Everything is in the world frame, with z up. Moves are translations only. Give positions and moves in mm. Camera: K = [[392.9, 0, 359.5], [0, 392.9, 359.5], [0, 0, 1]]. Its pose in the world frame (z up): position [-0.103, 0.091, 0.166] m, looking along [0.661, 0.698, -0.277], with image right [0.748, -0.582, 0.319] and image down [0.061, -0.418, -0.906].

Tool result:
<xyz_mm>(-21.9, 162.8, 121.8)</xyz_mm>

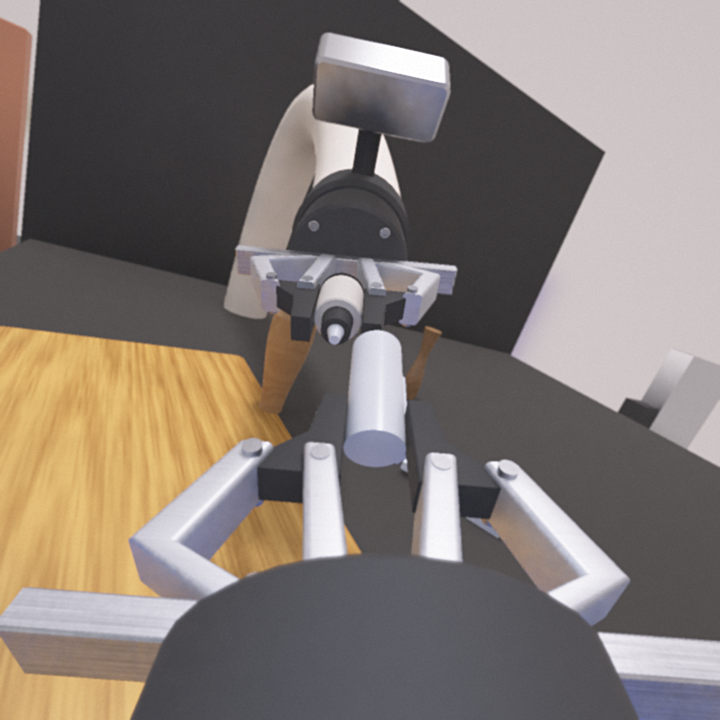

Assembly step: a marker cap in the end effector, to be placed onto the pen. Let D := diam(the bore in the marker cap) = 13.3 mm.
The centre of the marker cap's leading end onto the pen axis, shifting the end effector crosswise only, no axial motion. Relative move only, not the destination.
(-11.7, 9.1, -3.3)
